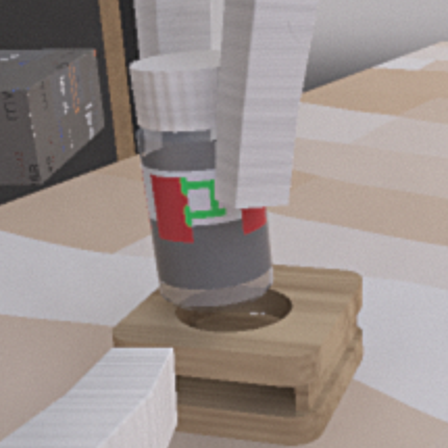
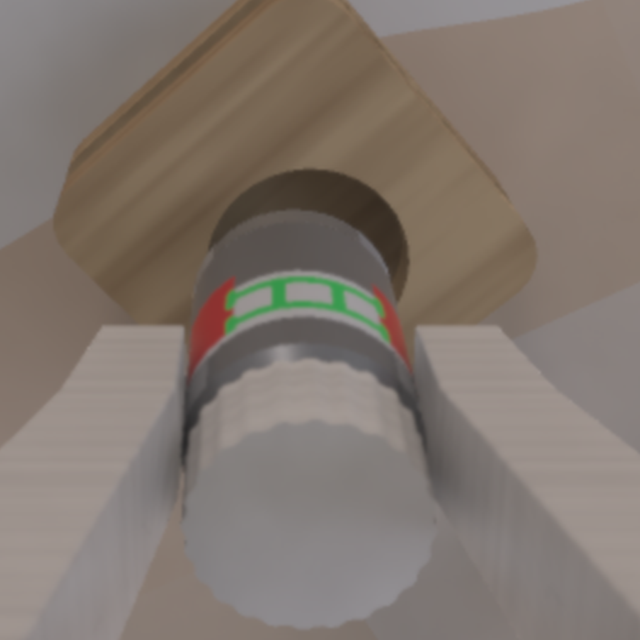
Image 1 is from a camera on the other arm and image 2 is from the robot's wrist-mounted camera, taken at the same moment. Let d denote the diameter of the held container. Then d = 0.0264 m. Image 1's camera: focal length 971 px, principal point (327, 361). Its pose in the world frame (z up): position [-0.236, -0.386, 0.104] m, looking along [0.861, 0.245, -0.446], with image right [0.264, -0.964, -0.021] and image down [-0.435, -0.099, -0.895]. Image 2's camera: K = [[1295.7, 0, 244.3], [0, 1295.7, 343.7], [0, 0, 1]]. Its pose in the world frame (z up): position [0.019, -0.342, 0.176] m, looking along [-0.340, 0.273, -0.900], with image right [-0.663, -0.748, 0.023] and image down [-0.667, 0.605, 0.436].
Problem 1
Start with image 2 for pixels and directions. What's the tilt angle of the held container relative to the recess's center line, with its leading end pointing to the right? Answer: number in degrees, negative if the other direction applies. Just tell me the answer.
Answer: 1.6
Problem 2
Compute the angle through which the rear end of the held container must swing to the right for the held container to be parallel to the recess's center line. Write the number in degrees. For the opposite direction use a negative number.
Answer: 1.6
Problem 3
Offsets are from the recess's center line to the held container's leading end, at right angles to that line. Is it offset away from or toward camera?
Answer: Away
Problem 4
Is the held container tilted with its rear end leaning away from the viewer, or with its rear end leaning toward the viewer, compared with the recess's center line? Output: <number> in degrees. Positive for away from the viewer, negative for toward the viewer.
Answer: 1.7
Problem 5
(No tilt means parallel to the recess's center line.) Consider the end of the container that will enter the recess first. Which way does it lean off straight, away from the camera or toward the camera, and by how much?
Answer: Toward the camera, 1.7°
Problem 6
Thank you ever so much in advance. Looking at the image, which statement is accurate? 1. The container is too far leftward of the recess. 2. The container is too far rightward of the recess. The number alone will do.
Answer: 1
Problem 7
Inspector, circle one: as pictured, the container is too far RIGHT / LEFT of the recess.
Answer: Left
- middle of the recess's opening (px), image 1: (234, 307)
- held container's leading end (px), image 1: (217, 292)
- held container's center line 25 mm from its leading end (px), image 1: (205, 188)
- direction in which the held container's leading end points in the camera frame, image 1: [0.06, 0.89, 0.44]
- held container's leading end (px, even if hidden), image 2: (292, 296)
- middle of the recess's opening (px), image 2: (307, 266)
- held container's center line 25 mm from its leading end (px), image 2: (298, 389)
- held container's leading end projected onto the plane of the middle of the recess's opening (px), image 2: (290, 284)
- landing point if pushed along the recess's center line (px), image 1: (219, 307)
